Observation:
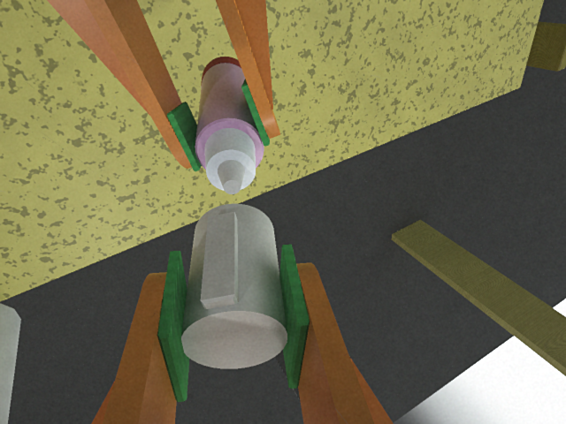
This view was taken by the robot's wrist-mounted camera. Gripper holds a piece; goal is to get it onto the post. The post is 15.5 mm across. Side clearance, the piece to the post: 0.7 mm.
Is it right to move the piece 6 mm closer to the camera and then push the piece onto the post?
Yes. It's already straight, so go ahead.
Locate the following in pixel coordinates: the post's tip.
[232, 187]
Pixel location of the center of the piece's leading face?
[234, 233]
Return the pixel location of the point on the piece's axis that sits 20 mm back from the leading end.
[235, 298]
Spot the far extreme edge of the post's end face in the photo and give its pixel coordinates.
[232, 194]
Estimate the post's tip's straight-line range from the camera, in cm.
9.5 cm
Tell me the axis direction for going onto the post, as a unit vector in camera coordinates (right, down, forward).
[-0.14, -0.63, 0.77]
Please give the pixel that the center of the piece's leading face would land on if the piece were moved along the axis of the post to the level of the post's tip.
[233, 205]
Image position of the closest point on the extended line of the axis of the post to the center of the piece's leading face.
[233, 215]
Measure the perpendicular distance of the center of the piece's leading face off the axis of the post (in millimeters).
6
